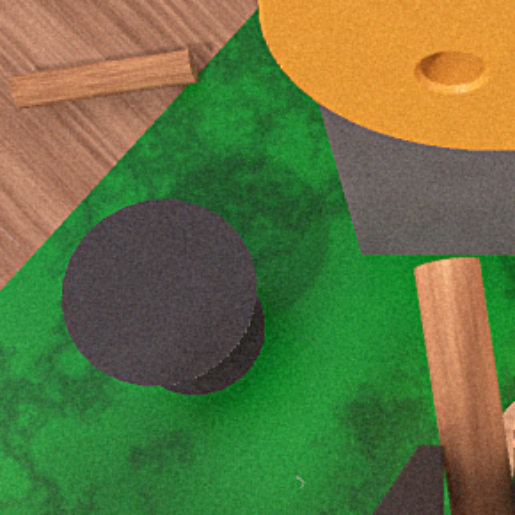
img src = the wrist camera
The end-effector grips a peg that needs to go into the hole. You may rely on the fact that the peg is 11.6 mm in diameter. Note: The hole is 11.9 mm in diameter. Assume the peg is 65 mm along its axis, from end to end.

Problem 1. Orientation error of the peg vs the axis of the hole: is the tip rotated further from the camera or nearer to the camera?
nearer
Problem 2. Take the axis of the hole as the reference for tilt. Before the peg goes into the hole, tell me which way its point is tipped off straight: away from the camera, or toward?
Toward
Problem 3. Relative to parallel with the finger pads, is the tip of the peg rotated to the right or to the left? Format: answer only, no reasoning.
left
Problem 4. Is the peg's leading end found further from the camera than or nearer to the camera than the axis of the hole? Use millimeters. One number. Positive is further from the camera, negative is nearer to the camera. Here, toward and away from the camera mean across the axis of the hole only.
0.0
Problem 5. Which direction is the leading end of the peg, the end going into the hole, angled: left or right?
left
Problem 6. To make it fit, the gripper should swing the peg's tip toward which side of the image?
Right
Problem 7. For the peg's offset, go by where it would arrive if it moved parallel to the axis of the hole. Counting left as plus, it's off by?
0.9 mm
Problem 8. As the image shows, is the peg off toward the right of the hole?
No
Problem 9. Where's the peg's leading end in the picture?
[446, 265]
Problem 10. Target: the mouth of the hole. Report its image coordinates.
[452, 73]
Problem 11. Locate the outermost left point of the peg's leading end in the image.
[414, 270]
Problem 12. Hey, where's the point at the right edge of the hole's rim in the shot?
[484, 73]
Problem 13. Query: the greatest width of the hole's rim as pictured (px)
65 px
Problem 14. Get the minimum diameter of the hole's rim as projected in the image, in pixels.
36 px
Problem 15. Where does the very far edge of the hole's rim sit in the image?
[452, 90]
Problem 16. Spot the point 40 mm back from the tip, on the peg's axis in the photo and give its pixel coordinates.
[480, 489]
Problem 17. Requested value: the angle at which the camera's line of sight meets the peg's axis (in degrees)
80 degrees
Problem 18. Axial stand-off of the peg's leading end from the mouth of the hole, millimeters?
36.8 mm
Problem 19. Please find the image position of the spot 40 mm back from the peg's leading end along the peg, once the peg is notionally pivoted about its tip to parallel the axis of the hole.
[446, 491]
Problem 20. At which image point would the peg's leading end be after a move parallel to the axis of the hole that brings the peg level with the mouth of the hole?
[447, 73]
